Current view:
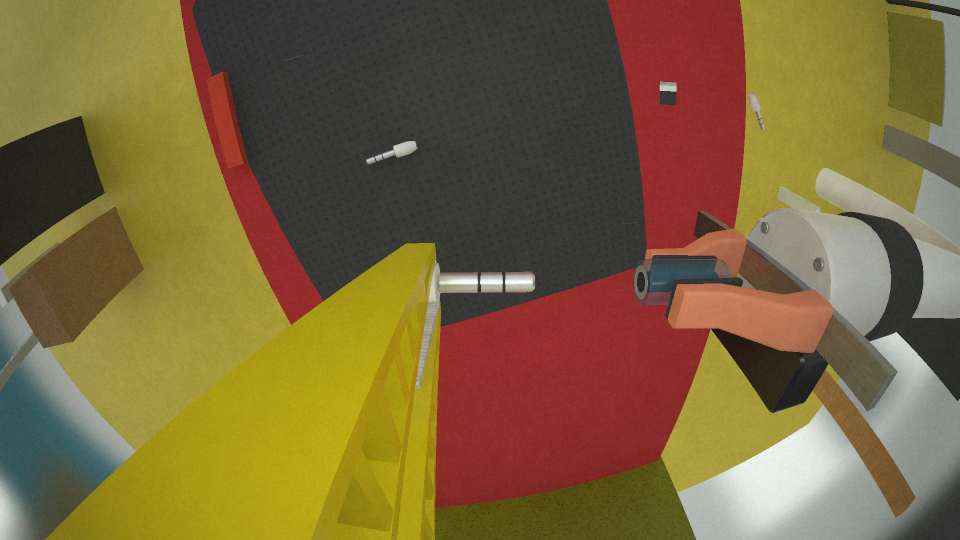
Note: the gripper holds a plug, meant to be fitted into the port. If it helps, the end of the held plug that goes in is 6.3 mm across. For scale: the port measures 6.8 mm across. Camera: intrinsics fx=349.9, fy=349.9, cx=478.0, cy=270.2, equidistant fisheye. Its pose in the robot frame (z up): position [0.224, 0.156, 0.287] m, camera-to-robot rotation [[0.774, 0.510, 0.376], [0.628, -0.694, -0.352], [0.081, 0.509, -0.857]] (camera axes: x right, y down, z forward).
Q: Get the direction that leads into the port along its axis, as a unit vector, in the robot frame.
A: [0.75, 0.65, 0.11]
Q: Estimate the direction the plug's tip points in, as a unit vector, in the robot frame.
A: [0.75, 0.65, 0.11]
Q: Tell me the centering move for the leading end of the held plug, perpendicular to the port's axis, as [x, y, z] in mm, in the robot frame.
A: [-0.1, -0.1, 1.2]
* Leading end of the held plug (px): (534, 281)
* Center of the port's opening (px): (640, 282)
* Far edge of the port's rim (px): (636, 282)
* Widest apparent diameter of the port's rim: 21 px
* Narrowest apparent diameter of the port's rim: 8 px
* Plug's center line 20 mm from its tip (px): (469, 282)
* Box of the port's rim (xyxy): [636, 271, 645, 292]
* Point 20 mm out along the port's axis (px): (583, 283)
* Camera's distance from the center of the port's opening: 11.7 cm
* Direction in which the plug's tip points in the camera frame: [1.00, -0.01, -0.04]
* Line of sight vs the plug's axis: 83°
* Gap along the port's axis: 35.3 mm
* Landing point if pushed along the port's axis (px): (639, 280)
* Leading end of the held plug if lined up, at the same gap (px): (534, 284)
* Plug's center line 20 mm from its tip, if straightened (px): (469, 282)
